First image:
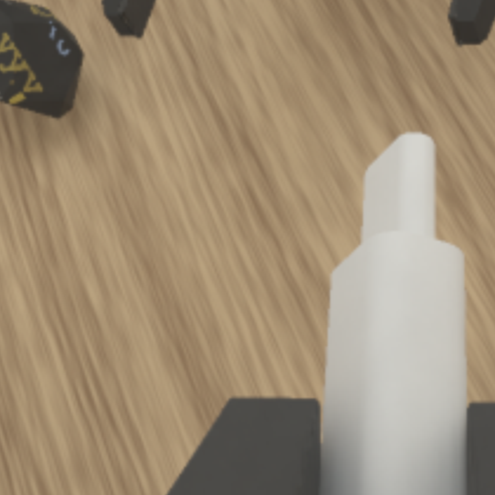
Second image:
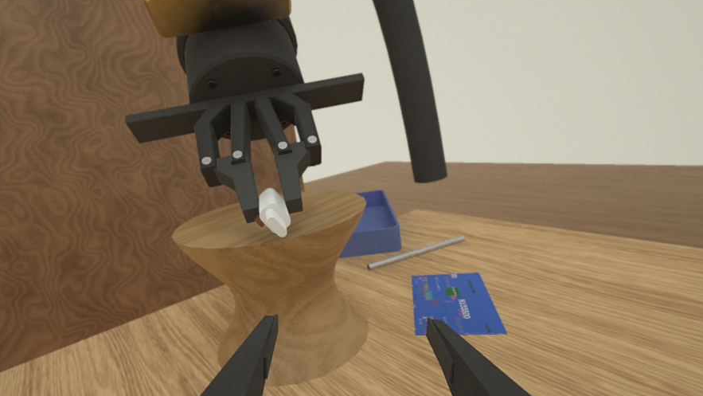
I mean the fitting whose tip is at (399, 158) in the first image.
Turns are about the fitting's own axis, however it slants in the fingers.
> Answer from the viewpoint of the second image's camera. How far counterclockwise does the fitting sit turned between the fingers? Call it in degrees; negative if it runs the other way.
29

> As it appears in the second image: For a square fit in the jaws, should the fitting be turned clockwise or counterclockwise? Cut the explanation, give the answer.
clockwise

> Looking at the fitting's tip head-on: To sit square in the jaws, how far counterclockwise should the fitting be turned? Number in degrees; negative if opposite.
-29

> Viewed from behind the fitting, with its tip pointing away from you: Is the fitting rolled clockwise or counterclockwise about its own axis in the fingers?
clockwise
